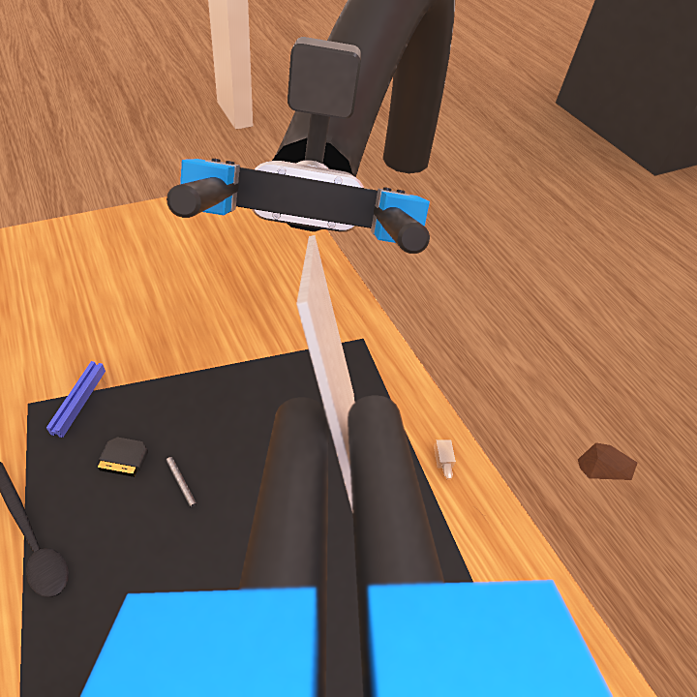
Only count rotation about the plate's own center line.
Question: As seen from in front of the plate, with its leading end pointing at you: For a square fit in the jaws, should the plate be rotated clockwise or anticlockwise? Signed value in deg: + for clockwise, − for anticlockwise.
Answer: -12
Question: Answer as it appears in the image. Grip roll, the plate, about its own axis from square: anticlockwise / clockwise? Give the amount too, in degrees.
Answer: anticlockwise, 12 degrees
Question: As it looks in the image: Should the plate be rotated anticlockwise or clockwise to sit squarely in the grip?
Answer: clockwise
